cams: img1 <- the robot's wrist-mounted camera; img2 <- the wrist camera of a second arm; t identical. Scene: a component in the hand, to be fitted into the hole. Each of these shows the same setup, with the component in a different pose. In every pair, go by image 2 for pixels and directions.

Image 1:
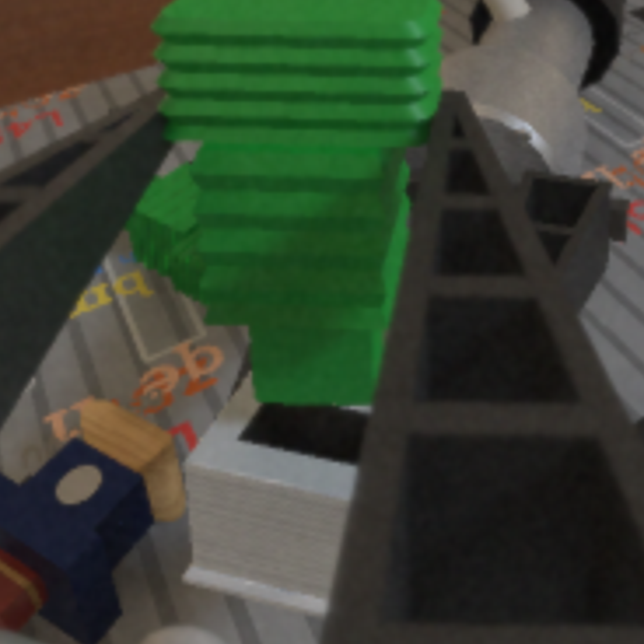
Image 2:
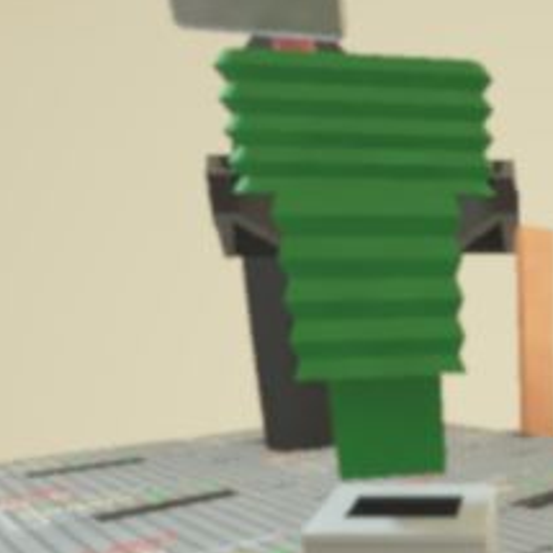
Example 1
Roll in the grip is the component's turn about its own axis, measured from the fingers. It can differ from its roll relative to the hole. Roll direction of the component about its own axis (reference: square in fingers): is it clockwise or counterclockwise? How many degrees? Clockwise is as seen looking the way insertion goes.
clockwise, 2.0 degrees

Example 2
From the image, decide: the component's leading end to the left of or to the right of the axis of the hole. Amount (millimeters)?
left, 2 mm

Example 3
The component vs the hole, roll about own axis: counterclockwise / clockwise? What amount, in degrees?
counterclockwise, 11.9 degrees

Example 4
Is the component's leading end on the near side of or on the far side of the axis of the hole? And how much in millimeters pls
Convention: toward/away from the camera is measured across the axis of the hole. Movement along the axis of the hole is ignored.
near side, 1 mm
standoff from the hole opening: 9 mm

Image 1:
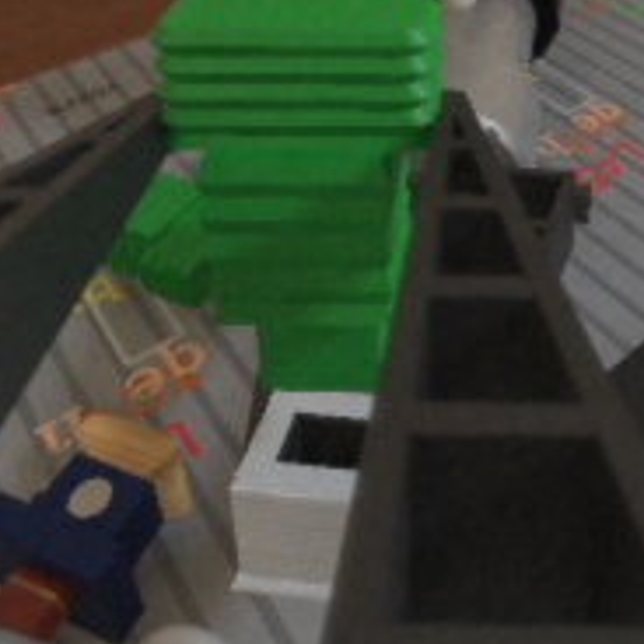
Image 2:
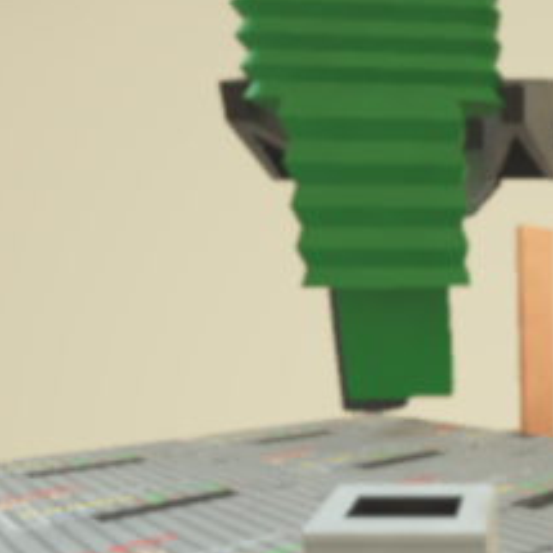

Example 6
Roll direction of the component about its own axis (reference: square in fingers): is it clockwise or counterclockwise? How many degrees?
0.0 degrees

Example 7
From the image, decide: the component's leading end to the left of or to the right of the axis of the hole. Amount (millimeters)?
right, 2 mm

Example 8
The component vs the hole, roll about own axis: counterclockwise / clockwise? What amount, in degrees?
counterclockwise, 6.8 degrees

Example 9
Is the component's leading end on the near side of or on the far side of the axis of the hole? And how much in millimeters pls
far side, 6 mm
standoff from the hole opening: 24 mm

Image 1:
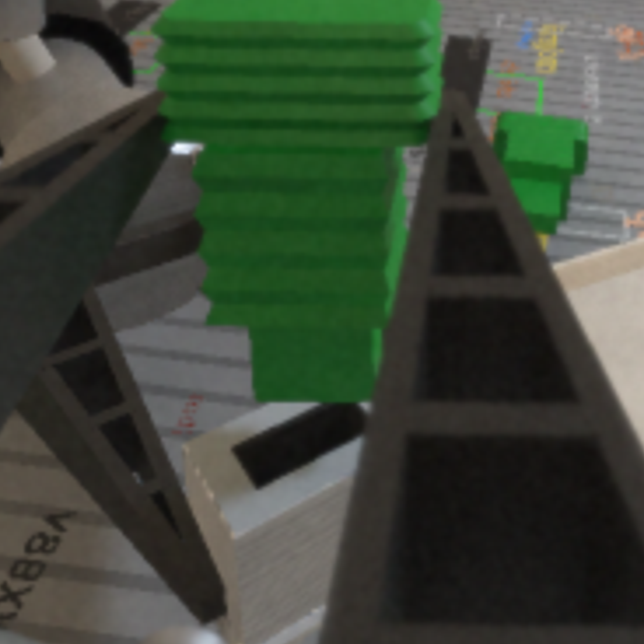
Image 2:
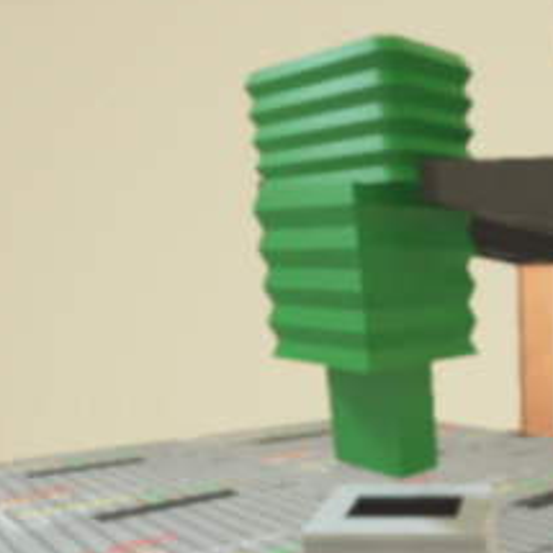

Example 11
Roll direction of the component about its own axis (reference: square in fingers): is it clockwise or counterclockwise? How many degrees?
0.0 degrees

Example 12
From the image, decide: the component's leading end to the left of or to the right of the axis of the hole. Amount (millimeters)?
left, 3 mm

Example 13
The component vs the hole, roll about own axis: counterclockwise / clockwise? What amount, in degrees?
clockwise, 37.3 degrees
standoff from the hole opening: 10 mm
